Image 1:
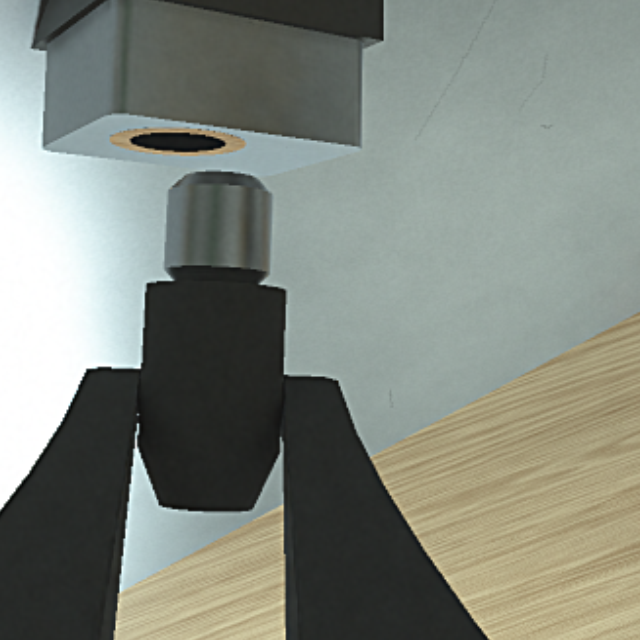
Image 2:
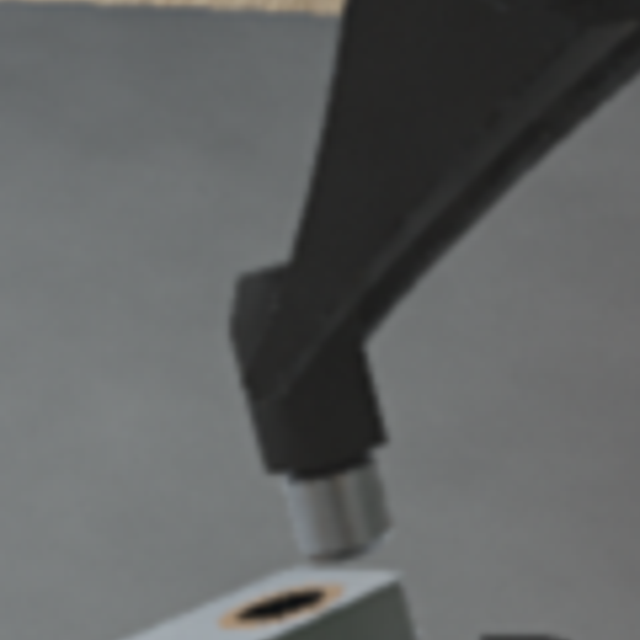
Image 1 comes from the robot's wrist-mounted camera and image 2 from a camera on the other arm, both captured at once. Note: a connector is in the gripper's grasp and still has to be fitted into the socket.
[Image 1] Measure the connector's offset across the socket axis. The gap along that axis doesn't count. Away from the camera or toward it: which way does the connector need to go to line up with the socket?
away
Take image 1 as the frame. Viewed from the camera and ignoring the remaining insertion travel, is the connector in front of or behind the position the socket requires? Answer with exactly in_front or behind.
in_front
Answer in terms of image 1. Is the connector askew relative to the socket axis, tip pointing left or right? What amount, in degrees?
right, 1°
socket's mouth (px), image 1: (177, 142)
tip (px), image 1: (221, 178)
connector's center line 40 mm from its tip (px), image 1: (206, 499)
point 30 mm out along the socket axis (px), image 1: (171, 353)
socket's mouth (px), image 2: (281, 606)
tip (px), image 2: (350, 552)
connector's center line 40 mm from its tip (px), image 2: (279, 271)
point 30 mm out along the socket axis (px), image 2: (226, 410)
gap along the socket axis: 7.9 mm
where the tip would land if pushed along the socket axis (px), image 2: (365, 605)
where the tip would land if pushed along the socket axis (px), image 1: (222, 117)
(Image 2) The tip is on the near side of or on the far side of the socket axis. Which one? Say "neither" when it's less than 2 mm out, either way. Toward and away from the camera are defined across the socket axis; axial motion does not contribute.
near side
